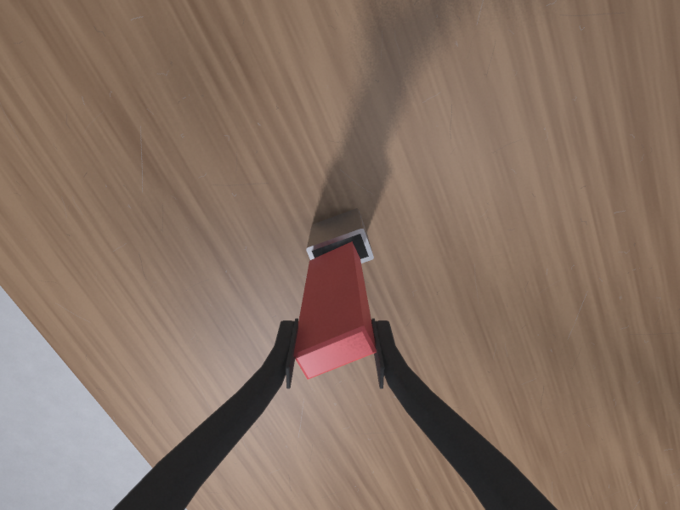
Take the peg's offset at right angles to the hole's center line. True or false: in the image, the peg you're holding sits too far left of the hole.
True

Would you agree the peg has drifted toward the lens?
No

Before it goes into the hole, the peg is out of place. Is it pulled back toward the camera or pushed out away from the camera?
Pushed out

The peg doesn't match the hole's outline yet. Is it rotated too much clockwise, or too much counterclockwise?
It's rotated too much counterclockwise.

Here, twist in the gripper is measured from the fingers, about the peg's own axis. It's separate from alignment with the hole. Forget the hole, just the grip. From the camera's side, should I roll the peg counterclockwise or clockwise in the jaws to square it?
clockwise

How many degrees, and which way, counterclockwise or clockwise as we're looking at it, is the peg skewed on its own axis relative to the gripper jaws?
25 degrees counterclockwise

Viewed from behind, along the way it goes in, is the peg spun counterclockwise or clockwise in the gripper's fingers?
counterclockwise
